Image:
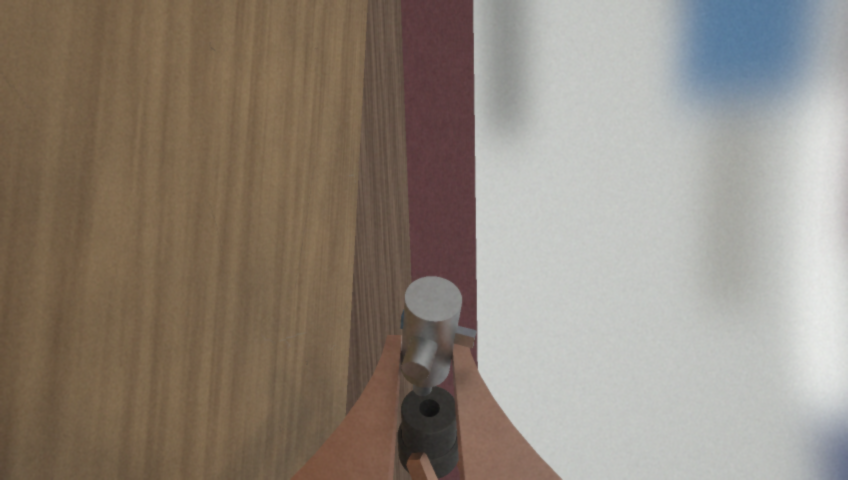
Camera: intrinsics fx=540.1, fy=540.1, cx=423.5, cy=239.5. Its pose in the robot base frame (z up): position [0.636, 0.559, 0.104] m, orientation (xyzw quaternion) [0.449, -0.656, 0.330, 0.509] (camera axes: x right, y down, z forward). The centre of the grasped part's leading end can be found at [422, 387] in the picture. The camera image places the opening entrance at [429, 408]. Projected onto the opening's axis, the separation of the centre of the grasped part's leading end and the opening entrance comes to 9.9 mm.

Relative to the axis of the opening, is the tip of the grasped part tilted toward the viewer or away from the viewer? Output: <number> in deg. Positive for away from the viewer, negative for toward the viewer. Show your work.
Tip at [422, 387]
30 mm back along its center line: [429, 328]
If it were straight, that would be at [421, 317]
The difference has a component of 10.5 px toward the viewer
At about 2.78 px/mm, that's 10.5 / 2.78 = 3.8 mm
Its rear end leans asin(3.8 / 30) = 7° that way, so its tip points away from the viewer
Answer: 7
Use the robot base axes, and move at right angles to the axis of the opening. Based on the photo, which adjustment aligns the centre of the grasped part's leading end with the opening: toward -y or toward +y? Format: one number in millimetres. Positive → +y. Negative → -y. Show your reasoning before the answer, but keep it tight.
Move to the right ≈ 2.2 mm, along [-0.08, -0.25, 0.97]
Move away from the viewer ≈ -0.1 mm, along [0.27, -0.94, -0.22]
y: 2.2 × -0.25 + -0.1 × -0.94 = -0.5 mm
Answer: -0.5
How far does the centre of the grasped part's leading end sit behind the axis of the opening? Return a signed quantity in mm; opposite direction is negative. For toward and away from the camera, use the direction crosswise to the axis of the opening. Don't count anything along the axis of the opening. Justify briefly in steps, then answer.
Tip at [422, 387], opening at [429, 408]
Gap along the axis ≈ 9.9 mm
Pushed straight in, it lands at [422, 407]
Its miss has a component of 0.3 px away from the viewer
Scale that way ≈ 2.76 px/mm
Offset = 0.3 / 2.76 = 0.1 mm
Answer: 0.1
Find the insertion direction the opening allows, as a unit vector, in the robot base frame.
[-0.96, -0.24, -0.14]
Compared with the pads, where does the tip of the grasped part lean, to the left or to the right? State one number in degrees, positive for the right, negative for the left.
-4
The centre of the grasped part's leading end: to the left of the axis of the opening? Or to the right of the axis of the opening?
left
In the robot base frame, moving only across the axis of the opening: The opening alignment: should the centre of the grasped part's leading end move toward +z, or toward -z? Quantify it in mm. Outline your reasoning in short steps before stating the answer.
Move to the right ≈ 2.2 mm, along [-0.08, -0.25, 0.97]
Move away from the viewer ≈ -0.1 mm, along [0.27, -0.94, -0.22]
z: 2.2 × 0.97 + -0.1 × -0.22 = 2.2 mm
Answer: +z, 2.2 mm
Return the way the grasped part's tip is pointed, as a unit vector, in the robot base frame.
[-0.91, -0.34, -0.23]
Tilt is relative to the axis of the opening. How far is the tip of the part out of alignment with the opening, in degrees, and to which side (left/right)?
4 degrees, left
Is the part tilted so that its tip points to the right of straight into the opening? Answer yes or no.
no
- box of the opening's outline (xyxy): [419, 399, 439, 417]
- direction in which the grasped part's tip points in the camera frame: [-0.07, 0.71, 0.70]
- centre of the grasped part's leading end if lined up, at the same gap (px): [429, 388]
